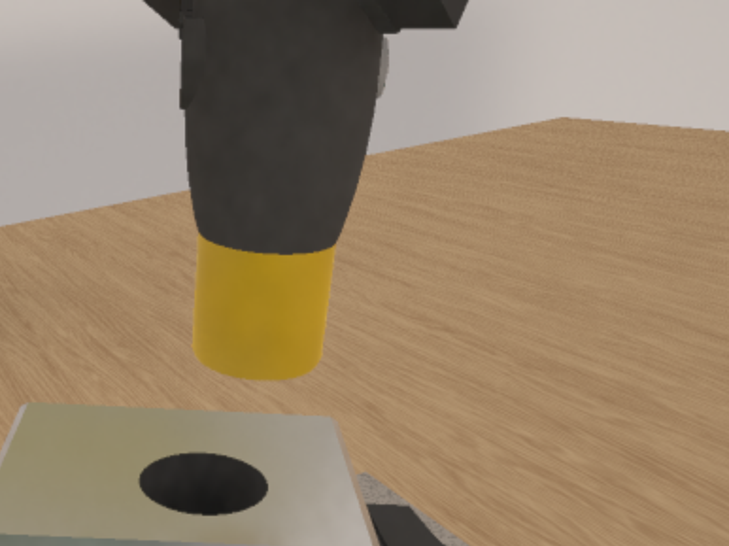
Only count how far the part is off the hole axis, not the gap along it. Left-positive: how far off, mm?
-4.5 mm
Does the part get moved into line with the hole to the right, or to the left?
left
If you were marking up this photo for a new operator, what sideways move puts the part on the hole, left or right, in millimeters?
Left, 4.5 mm
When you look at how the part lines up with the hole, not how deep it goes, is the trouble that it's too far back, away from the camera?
Yes
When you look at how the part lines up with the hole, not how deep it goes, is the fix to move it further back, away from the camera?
No
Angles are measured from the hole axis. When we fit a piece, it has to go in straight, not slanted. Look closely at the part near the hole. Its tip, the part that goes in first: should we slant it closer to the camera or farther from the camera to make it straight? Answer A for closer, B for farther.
A
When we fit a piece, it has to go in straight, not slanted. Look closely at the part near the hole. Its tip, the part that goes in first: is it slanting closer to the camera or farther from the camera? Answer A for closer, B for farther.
B
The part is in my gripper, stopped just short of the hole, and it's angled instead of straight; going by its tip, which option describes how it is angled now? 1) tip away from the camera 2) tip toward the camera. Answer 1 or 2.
1
